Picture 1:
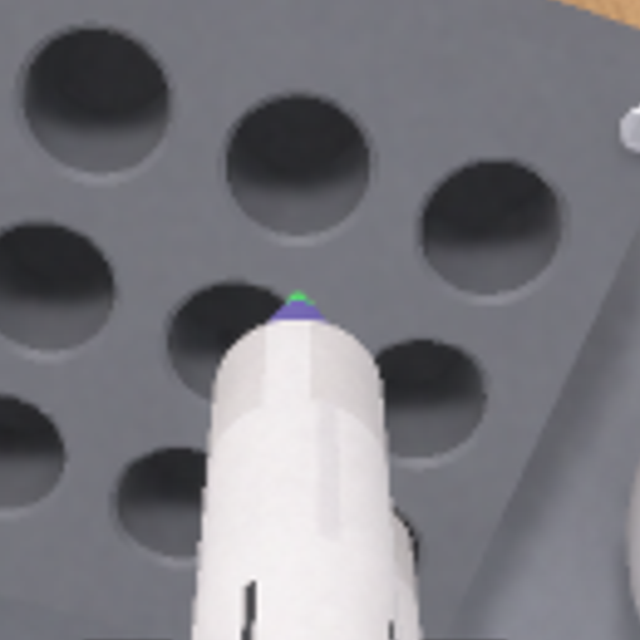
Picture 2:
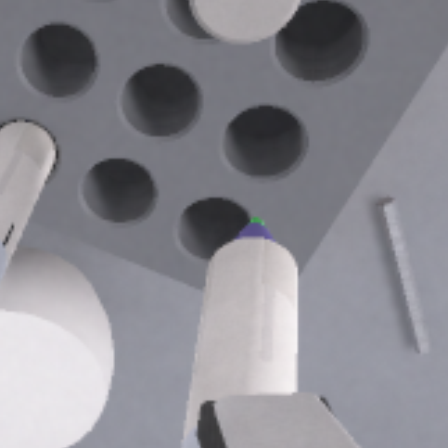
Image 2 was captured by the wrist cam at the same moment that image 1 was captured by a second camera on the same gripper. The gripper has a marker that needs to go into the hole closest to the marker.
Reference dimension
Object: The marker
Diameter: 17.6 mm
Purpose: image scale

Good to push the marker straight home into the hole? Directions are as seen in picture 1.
Yes. It's lined up and straight, so push it straight in.
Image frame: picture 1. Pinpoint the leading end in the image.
[298, 299]
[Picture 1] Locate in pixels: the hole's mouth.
[298, 170]
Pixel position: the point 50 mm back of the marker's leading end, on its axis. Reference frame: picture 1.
[297, 531]
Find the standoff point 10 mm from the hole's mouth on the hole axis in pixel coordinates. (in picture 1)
[298, 199]
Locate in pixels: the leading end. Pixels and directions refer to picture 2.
[256, 220]
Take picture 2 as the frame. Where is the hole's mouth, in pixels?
[262, 144]
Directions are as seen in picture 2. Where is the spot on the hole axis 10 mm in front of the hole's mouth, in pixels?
[261, 161]
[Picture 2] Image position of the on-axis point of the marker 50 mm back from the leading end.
[246, 350]
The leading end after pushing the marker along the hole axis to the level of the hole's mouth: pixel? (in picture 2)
[262, 144]
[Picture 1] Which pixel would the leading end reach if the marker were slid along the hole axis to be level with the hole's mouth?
[298, 170]
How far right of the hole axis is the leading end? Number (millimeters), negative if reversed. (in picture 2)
0
